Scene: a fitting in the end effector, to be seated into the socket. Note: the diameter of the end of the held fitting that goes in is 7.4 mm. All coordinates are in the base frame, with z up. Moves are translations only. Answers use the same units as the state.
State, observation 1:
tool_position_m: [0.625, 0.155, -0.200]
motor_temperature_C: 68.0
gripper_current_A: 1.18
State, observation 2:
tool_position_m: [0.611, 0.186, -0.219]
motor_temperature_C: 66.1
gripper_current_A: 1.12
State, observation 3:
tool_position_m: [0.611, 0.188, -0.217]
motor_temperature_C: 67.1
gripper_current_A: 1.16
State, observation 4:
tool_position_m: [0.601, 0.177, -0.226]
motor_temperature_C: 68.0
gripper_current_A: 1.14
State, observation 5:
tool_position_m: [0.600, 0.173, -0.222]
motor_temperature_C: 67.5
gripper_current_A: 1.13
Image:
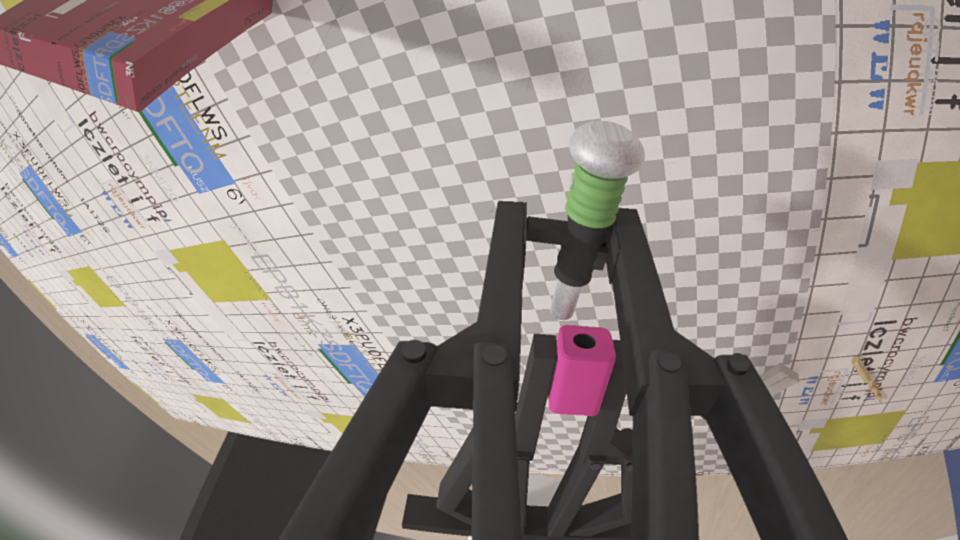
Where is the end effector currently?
[0.600, 0.173, -0.222]

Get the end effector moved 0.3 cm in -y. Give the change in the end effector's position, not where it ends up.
[0.000, -0.003, 0.000]

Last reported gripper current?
1.13 A
